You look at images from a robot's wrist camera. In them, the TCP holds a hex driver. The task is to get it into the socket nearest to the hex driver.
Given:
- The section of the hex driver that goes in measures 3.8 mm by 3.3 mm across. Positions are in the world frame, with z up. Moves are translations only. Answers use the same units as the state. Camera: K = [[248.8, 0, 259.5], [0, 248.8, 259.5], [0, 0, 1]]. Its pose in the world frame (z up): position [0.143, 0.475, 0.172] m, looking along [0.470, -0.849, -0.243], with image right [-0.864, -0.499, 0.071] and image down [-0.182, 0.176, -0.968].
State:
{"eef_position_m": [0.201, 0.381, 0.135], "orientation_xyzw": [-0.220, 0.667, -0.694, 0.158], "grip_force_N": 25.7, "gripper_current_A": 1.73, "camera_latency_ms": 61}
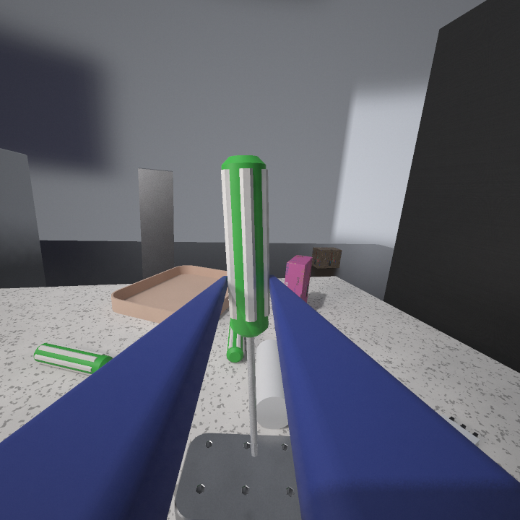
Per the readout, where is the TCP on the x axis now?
0.201
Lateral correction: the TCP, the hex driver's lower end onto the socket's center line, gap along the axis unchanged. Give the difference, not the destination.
[0.002, 0.003, 0.000]
